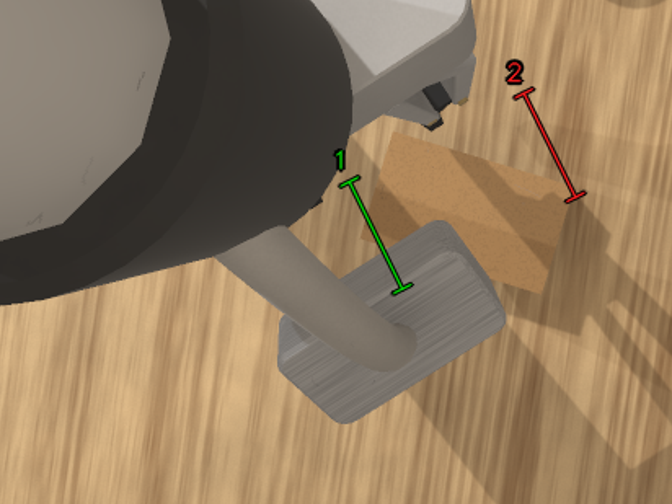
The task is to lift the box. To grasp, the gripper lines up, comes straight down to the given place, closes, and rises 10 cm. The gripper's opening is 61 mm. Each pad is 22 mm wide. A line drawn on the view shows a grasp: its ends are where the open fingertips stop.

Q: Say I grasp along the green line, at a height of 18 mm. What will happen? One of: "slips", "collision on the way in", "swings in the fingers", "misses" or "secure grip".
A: slips
